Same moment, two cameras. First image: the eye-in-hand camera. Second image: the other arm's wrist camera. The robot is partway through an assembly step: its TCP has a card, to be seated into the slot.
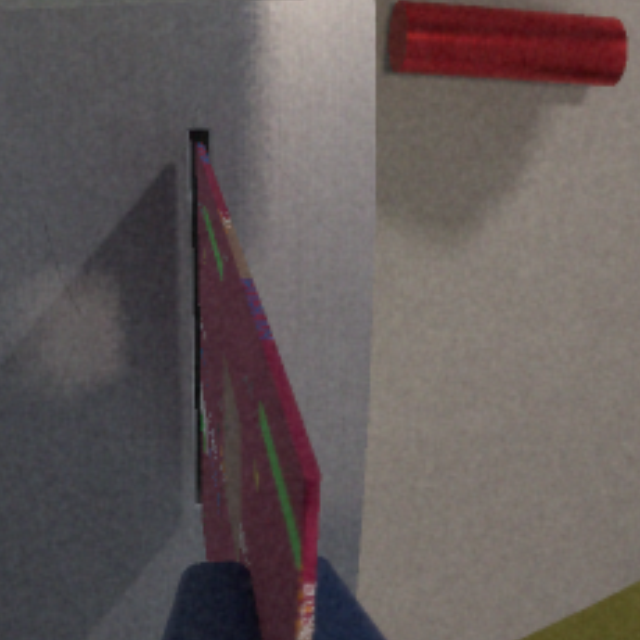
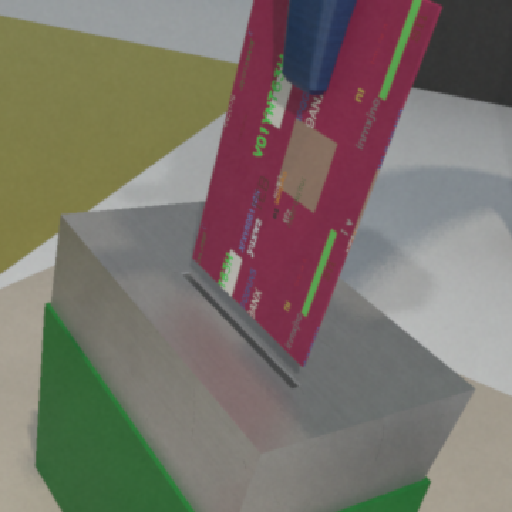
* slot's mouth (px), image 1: (203, 330)
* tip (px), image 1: (203, 342)
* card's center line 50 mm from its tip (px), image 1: (240, 545)
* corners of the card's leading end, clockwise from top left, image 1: (196, 153), (203, 153), (207, 509), (201, 509)
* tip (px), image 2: (243, 307)
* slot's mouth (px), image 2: (235, 324)
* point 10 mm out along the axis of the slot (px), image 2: (244, 295)
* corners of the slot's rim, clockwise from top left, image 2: (182, 273), (189, 272), (299, 385), (292, 387)
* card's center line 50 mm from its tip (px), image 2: (295, 135)
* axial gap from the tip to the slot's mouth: 0.60 cm
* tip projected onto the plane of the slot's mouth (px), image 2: (238, 325)
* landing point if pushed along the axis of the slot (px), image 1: (200, 326)

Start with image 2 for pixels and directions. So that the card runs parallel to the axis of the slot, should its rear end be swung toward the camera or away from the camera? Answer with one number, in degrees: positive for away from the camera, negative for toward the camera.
0

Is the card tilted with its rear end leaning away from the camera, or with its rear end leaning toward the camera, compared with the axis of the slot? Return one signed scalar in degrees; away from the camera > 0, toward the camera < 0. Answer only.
0

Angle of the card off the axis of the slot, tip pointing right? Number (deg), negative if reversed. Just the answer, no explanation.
0

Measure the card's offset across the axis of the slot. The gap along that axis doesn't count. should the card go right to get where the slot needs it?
no
